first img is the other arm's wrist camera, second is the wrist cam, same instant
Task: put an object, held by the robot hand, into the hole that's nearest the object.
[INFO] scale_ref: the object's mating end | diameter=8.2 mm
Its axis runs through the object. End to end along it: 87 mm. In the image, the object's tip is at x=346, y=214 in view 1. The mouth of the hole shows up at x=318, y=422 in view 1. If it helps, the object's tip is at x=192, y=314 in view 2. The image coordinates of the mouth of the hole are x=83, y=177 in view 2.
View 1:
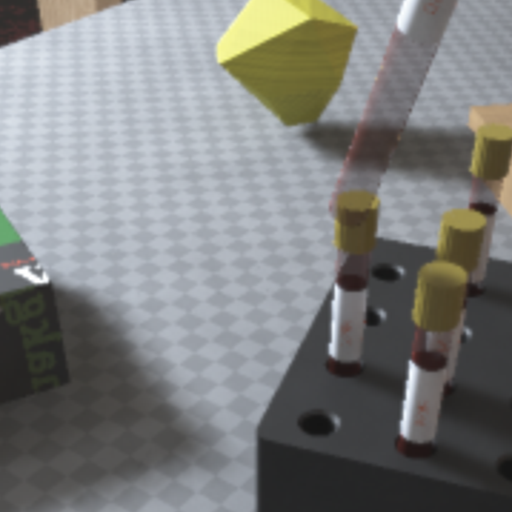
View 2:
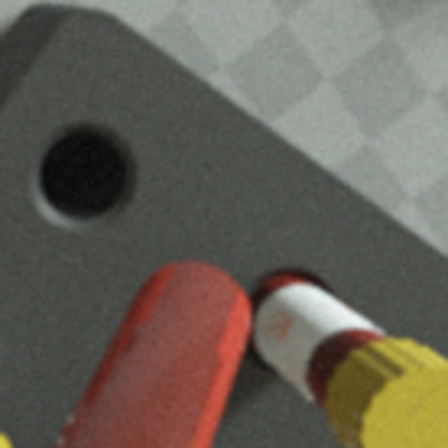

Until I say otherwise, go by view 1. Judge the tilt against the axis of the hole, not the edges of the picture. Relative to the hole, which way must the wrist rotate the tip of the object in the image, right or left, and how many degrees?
Right, 14 degrees
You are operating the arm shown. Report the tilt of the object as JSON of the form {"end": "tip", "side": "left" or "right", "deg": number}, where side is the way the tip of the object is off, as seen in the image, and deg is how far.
{"end": "tip", "side": "left", "deg": 14}
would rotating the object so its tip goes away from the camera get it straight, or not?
no
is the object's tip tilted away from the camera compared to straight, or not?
yes
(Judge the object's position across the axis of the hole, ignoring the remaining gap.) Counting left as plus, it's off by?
-3.2 mm
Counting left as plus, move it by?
3.2 mm
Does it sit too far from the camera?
Yes.
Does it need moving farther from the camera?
No.
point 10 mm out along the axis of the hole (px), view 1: x=320, y=391
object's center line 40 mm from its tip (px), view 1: x=413, y=44
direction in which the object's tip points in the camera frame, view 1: [-0.26, 0.50, 0.82]
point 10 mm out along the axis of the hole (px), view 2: x=96, y=188
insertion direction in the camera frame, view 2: [0.00, -0.24, 0.97]
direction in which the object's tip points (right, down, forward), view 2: [0.29, -0.37, 0.88]
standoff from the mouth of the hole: 56.4 mm
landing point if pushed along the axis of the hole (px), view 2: x=92, y=215
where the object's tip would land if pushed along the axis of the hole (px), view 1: x=331, y=417
